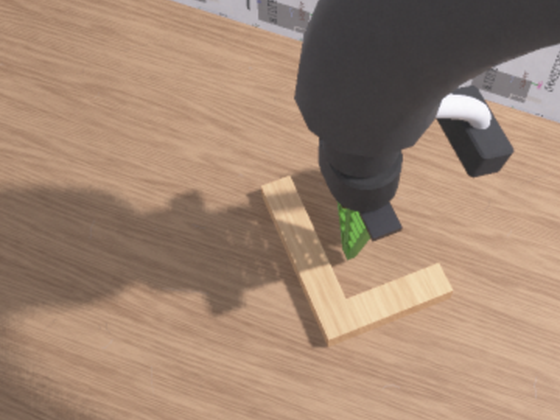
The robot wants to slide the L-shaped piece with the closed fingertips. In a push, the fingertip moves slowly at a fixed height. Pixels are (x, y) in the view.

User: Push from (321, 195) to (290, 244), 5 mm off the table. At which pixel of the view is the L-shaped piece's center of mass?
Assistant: (340, 273)

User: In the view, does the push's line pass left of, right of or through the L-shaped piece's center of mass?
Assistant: Left of it

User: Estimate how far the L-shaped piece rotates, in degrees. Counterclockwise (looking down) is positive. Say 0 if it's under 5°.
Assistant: 17
